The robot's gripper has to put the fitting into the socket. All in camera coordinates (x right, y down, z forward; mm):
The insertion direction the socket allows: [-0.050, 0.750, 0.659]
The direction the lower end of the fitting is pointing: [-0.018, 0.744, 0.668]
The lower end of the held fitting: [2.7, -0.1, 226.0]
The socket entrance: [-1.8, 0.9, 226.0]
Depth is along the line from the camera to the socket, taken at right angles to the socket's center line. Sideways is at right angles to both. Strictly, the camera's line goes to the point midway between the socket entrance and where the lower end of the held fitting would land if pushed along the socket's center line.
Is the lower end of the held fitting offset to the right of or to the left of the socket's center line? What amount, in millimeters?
4.4 mm right

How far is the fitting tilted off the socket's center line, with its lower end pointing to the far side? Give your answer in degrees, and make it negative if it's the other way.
1

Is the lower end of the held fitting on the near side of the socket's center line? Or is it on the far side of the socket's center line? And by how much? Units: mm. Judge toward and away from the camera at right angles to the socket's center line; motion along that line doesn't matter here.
0.9 mm to the far side

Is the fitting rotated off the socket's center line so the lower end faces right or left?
right
